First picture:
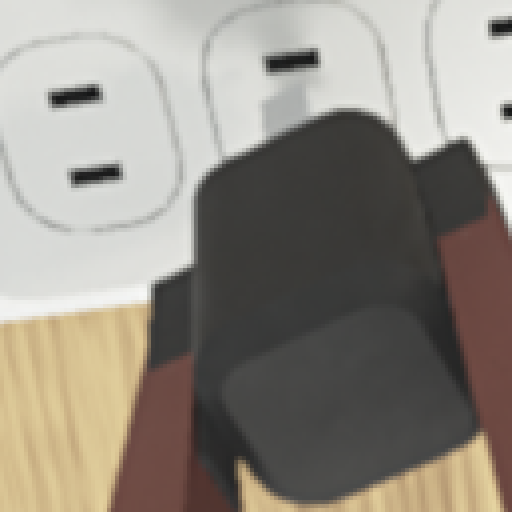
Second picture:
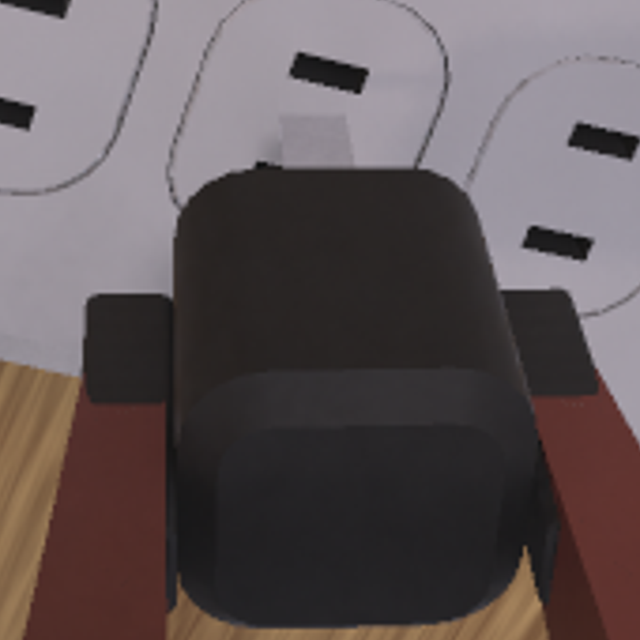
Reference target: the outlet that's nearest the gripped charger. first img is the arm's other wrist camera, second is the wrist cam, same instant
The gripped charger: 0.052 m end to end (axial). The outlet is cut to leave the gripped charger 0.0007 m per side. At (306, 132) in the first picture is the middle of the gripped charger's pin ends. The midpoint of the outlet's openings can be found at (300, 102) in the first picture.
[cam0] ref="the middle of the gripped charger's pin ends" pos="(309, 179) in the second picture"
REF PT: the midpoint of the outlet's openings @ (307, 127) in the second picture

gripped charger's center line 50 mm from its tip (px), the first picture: (345, 391)
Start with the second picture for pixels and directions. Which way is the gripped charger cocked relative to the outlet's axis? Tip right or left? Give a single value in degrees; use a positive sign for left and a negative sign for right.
-3
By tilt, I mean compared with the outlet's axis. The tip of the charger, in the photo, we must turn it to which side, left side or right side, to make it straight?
left
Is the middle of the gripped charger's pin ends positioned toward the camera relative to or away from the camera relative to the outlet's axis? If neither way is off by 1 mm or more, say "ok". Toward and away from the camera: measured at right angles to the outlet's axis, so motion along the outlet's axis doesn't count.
ok
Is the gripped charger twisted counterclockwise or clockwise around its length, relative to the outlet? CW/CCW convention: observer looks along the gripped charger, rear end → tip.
counterclockwise
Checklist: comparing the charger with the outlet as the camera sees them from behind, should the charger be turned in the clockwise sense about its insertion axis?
Yes
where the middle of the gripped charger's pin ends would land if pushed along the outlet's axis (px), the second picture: (297, 131)
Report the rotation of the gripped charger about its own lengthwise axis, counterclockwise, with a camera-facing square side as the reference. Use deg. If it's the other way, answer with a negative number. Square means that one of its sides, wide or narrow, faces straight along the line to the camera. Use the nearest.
-9
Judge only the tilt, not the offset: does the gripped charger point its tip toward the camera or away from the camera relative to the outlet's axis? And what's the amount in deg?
away, 2°
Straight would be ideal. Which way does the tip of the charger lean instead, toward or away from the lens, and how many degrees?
Away from the lens, 2°
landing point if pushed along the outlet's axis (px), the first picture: (305, 96)
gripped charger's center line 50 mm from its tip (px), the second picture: (355, 509)
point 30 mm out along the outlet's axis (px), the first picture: (304, 228)
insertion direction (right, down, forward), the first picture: [0.06, -0.37, 0.93]
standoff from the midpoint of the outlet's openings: 9.5 mm
